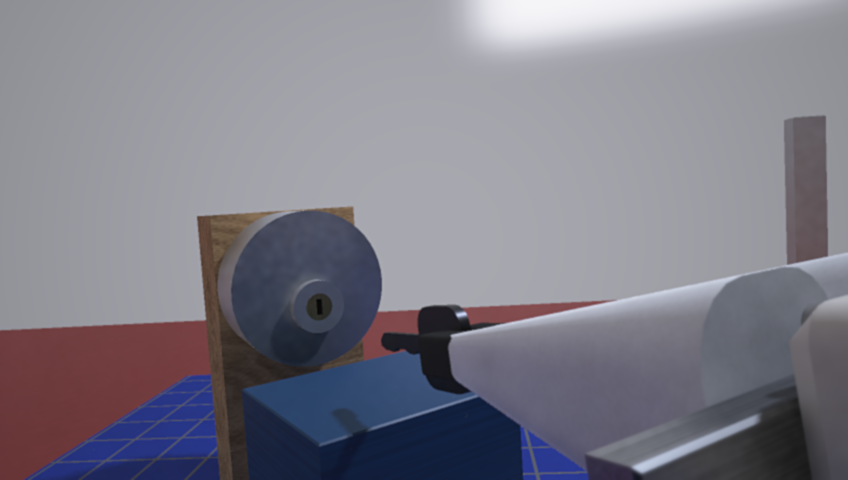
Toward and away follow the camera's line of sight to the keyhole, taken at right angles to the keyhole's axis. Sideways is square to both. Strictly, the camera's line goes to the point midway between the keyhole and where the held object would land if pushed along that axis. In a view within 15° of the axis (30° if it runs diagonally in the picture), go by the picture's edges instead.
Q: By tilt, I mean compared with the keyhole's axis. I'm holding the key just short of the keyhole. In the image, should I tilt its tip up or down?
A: Up
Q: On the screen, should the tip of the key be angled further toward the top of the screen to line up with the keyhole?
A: Yes
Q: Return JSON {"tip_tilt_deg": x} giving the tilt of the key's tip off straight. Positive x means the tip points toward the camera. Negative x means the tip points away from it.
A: {"tip_tilt_deg": -4}
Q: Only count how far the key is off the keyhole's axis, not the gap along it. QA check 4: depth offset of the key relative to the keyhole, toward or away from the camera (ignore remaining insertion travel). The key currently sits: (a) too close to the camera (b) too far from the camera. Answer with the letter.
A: a
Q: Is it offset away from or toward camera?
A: Toward
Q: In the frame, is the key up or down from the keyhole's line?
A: It's down from the line in the frame.
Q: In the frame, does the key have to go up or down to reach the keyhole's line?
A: It has to go up in the frame.
